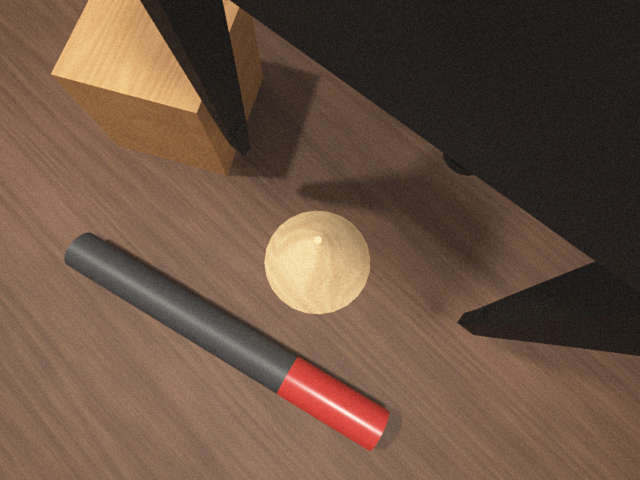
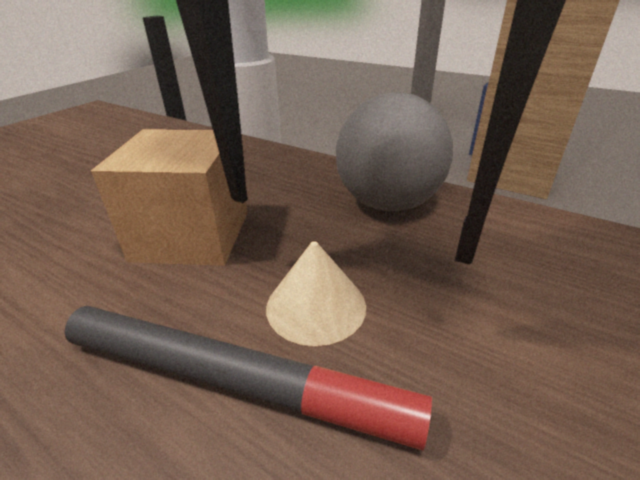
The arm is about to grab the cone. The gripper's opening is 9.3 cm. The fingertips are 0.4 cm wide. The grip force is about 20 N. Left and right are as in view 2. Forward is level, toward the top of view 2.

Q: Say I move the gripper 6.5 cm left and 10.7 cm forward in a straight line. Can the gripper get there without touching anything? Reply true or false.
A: false
